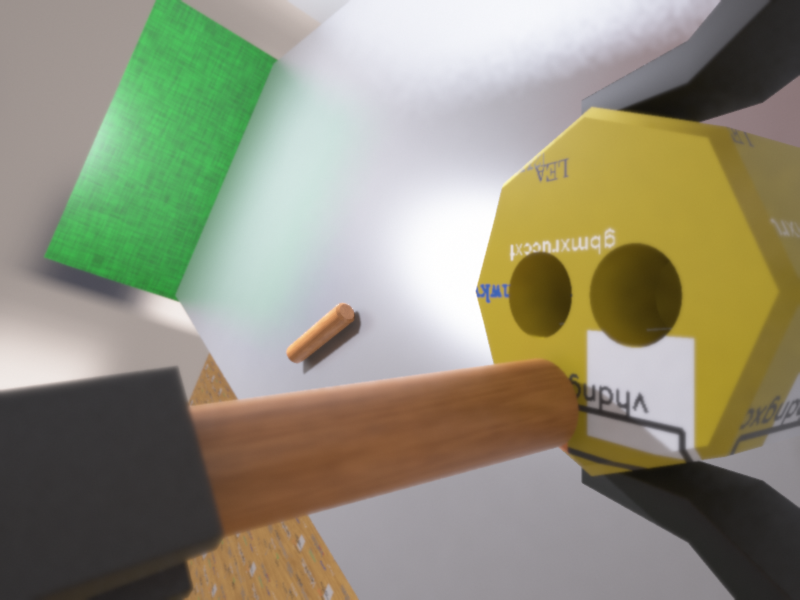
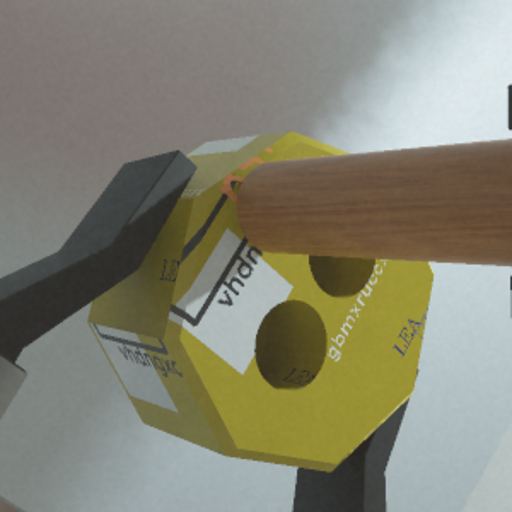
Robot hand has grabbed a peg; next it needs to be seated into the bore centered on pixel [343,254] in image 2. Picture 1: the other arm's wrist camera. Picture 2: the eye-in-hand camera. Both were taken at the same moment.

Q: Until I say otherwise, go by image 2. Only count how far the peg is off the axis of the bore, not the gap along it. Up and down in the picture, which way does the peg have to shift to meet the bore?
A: Down
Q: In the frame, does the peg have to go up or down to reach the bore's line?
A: It has to go down in the frame.
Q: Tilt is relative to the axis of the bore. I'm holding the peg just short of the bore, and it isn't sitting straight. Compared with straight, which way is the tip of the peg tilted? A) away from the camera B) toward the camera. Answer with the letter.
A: A
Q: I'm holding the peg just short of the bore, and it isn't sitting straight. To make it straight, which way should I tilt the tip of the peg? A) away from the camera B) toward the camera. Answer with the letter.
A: B
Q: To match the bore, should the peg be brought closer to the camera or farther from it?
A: Farther
